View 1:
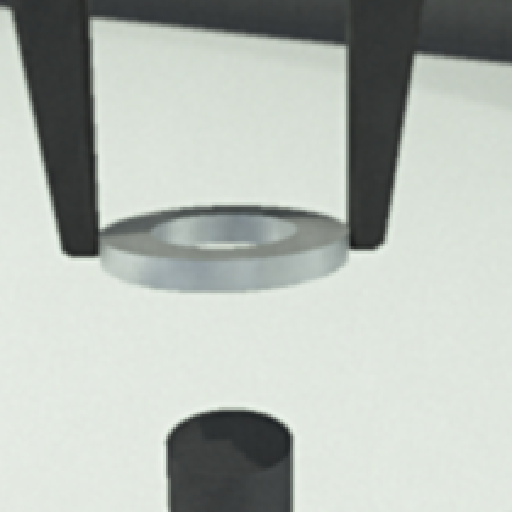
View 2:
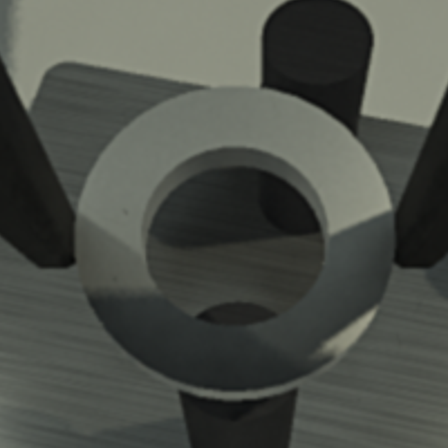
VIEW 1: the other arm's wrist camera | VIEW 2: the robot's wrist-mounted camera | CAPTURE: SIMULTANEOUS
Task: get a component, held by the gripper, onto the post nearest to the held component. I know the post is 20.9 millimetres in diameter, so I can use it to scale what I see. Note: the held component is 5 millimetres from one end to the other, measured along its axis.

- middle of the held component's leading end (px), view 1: (224, 260)

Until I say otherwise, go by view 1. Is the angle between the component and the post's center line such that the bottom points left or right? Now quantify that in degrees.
0 degrees
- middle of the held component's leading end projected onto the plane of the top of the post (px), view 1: (228, 442)

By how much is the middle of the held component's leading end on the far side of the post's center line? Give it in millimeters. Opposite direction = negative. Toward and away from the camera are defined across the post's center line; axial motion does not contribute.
-1

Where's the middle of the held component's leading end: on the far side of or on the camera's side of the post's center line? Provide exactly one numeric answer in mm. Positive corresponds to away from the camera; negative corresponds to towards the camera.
-1
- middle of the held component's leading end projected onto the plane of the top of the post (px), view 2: (238, 356)
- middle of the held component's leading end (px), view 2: (235, 250)
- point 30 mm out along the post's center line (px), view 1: (226, 272)

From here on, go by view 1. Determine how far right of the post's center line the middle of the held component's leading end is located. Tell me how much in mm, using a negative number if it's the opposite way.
0

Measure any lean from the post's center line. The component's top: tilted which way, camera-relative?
Away from the camera.

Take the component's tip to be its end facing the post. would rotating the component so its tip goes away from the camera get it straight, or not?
yes
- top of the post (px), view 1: (229, 440)
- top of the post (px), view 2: (237, 359)
